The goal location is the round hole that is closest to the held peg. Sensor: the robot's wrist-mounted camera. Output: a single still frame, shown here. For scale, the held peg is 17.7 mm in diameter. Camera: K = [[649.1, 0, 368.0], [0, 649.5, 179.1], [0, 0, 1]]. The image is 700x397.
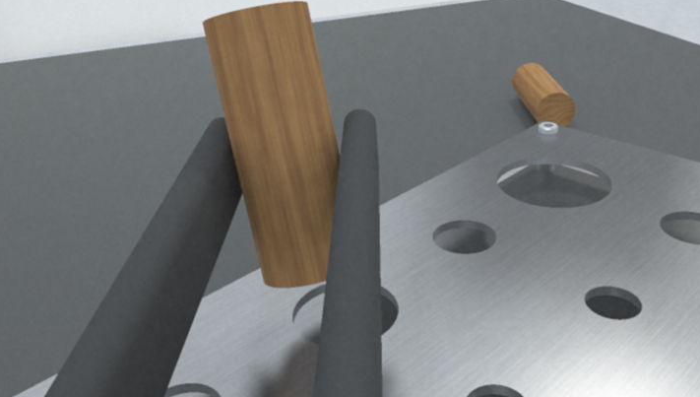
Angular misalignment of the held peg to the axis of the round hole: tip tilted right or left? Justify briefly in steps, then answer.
Tip at (312,269)
30 mm back along its center line: (275,102)
If it were straight, that would be at (293,110)
The difference has a component of 18.6 px left
At about 6.15 px/mm, that's 18.6 / 6.15 = 3.0 mm
Its tail end leans asin(3.0 / 30) = 6° that way, so its tip points right
=> right
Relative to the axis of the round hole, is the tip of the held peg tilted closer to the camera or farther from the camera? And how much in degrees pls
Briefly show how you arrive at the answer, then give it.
If it were straight, the held peg would be seen about 56° from end-on
It's seen about 74° from end-on
Its tail end leans 74 - 56 = 18° farther from the camera, so its tip points closer to the camera
=> 18° closer
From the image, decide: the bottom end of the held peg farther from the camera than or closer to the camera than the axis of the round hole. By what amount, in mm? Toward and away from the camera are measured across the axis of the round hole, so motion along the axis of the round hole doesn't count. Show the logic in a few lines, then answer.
Tip at (312,269), round hole at (345,310)
Gap along the axis ≈ 12.0 mm
Pushed straight in, it lands at (319,322)
Its miss has a component of 8.5 px closer to the camera
Scale that way ≈ 3.36 px/mm
Offset = 8.5 / 3.36 = 2.5 mm
=> 2.5 mm closer
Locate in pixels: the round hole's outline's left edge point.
(292,317)
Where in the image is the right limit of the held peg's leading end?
(361,258)
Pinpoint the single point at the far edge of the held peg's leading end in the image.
(313,255)
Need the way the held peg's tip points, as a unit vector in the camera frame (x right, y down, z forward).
[0.20, 0.97, 0.16]
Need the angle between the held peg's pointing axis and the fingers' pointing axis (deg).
107
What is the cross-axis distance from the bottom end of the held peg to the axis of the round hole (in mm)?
5.7
